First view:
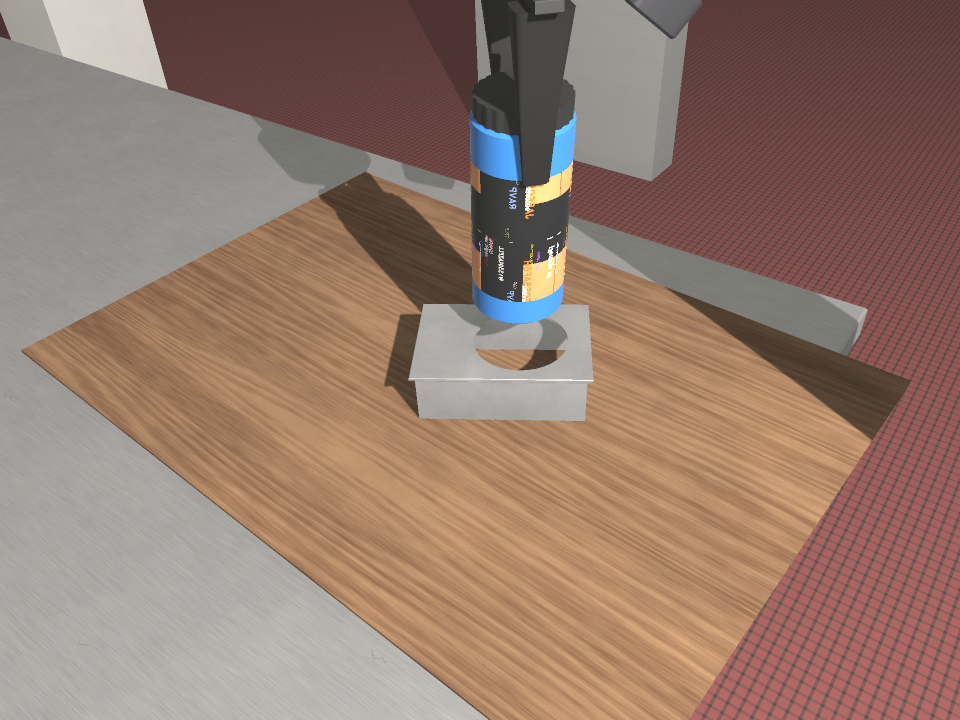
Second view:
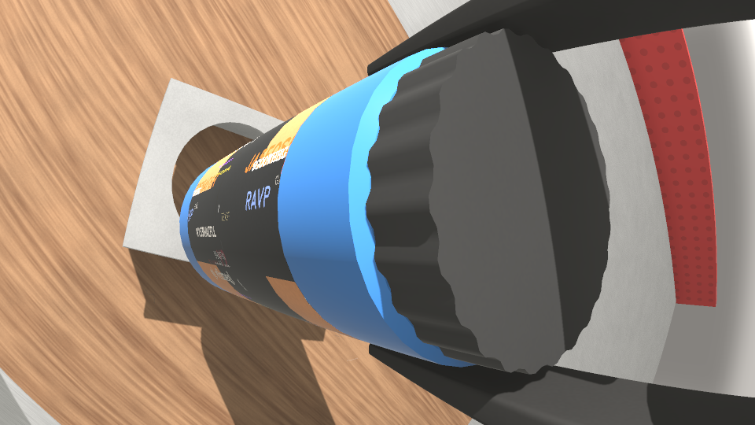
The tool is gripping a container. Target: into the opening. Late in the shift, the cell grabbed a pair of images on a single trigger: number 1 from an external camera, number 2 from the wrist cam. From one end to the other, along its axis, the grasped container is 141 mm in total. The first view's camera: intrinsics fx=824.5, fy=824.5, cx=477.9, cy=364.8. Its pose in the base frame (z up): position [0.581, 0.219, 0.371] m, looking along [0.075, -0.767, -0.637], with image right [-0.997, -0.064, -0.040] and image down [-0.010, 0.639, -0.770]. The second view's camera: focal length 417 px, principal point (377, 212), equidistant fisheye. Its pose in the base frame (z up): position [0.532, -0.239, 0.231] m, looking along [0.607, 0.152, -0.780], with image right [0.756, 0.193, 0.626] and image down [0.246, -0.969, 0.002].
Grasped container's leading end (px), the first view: (517, 297)
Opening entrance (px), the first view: (520, 340)
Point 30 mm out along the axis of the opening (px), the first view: (520, 302)
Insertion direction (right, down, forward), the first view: [0.04, 0.77, 0.64]
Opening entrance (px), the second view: (233, 185)
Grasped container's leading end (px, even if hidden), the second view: (244, 225)
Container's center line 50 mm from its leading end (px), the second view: (294, 220)
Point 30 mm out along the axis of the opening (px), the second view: (256, 181)
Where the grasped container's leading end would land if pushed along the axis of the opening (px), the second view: (229, 223)
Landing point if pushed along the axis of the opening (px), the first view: (517, 323)
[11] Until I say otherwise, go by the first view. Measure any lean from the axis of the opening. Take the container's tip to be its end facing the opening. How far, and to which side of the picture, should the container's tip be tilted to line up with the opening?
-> 2° to the right
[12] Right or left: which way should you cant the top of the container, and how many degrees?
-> Left, 2 degrees
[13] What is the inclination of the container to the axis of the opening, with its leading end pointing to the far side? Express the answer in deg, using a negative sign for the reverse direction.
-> +3
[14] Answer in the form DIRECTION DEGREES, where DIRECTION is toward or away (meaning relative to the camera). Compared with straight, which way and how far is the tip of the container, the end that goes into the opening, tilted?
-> away 3
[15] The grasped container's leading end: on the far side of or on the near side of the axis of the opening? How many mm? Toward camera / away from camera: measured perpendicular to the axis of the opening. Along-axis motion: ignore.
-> Far side, 19 mm
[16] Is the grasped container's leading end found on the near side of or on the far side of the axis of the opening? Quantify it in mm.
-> Far side, 19 mm
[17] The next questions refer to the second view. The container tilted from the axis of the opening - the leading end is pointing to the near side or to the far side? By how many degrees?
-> Far side, 1 deg
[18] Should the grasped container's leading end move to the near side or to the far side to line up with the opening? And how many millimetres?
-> Far side, 3 mm
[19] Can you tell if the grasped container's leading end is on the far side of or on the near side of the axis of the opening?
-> Near side
